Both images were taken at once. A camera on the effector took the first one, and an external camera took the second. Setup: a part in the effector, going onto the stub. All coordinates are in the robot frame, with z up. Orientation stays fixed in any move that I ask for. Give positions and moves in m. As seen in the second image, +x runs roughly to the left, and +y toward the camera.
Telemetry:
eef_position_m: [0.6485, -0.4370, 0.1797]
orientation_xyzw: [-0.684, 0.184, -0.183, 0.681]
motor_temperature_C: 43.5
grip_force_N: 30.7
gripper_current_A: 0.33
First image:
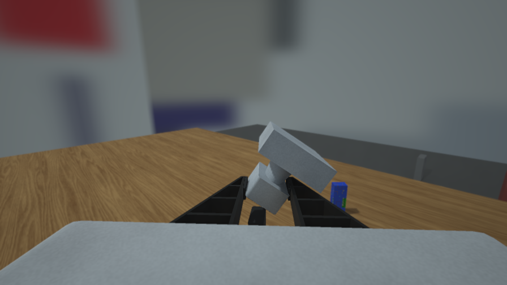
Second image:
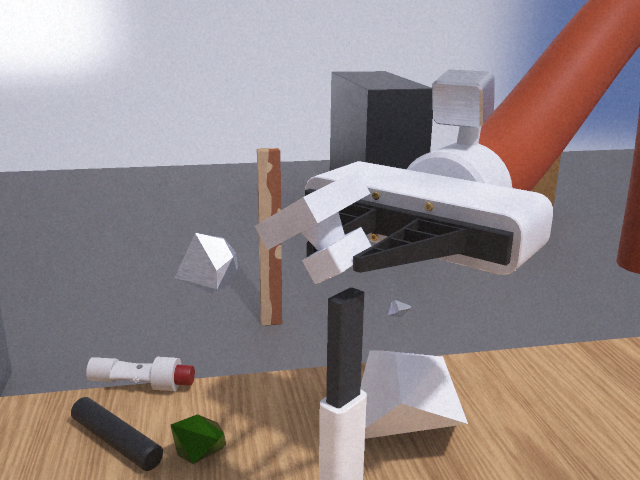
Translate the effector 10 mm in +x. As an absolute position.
[0.6585, -0.4370, 0.1797]

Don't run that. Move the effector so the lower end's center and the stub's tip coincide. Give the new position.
[0.6472, -0.4352, 0.1651]
